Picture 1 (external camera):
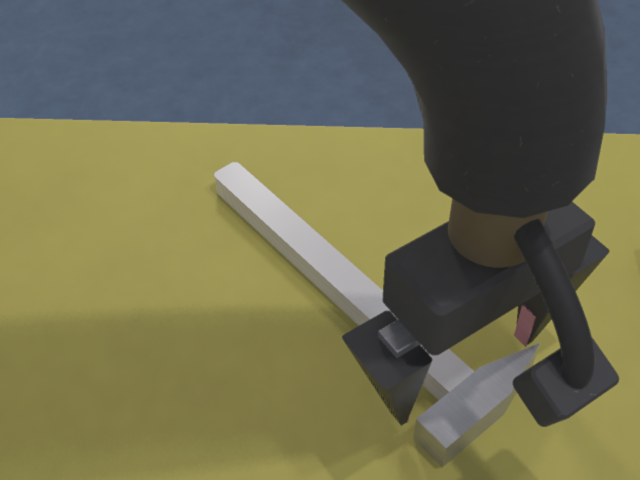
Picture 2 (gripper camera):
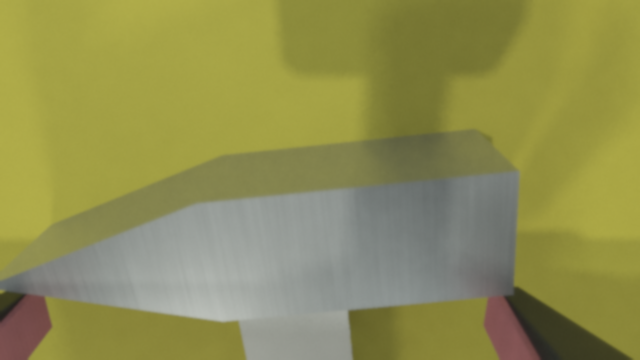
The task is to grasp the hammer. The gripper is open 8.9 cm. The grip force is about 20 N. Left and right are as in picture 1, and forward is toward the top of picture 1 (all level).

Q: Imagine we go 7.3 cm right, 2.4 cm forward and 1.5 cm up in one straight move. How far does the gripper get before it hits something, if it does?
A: About 1.0 cm
